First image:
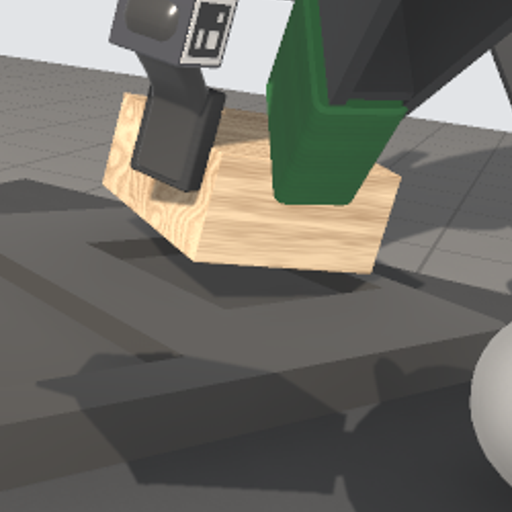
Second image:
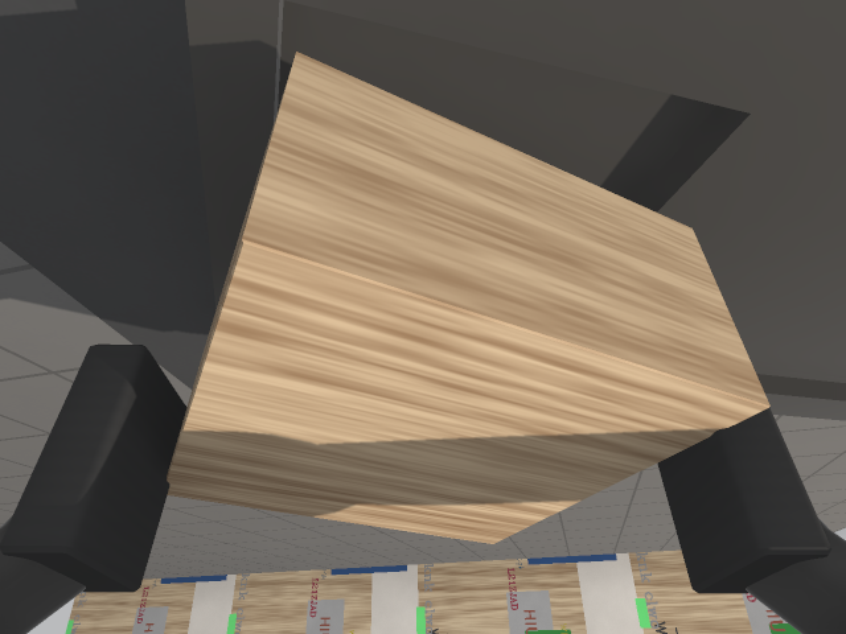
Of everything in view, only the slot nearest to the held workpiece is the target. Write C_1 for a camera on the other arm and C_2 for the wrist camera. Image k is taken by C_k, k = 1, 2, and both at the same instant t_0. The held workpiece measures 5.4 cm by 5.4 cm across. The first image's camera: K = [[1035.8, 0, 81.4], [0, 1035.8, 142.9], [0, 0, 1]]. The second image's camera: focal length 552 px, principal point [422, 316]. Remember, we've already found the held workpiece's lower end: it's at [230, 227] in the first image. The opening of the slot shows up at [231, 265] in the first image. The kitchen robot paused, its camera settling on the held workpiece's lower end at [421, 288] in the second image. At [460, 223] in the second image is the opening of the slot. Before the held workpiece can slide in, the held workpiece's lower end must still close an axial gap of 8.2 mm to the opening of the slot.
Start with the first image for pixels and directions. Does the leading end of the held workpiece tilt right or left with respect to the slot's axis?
Left
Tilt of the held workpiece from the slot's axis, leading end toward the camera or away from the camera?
Away
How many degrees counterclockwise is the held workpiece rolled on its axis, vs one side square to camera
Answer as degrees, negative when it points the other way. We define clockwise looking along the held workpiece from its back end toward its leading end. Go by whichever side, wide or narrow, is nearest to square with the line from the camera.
36
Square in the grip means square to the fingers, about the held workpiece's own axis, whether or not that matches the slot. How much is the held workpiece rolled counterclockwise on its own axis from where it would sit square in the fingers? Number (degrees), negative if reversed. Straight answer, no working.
-26
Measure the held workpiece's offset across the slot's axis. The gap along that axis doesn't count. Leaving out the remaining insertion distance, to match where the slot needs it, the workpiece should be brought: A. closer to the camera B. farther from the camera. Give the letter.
A
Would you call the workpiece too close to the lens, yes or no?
No
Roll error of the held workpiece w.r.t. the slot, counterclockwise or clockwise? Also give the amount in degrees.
11 degrees clockwise
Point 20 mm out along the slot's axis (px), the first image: [241, 191]
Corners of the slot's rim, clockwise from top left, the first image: [86, 243], [235, 231], [383, 288], [225, 309]
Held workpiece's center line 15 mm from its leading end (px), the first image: [245, 175]
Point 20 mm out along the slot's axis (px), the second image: [468, 341]
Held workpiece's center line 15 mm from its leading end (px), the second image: [421, 372]
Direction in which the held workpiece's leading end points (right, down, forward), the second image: [0.00, -0.79, 0.62]
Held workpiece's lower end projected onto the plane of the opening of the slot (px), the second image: [420, 245]
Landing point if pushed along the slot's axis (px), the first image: [226, 256]
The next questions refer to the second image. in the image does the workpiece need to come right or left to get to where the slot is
right
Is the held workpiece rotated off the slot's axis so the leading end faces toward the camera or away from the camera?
Away
